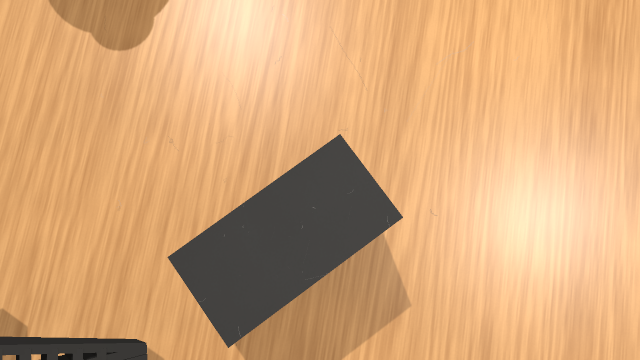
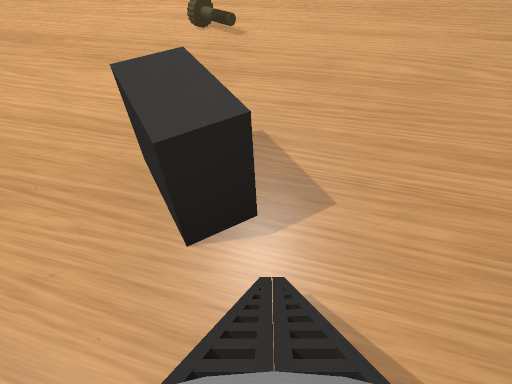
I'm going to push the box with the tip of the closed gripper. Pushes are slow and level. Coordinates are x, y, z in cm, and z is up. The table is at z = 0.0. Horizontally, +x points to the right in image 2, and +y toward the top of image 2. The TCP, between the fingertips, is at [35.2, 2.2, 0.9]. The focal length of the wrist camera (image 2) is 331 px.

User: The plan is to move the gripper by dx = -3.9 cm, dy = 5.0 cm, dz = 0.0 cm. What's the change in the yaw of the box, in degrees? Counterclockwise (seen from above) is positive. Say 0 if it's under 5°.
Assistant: -13
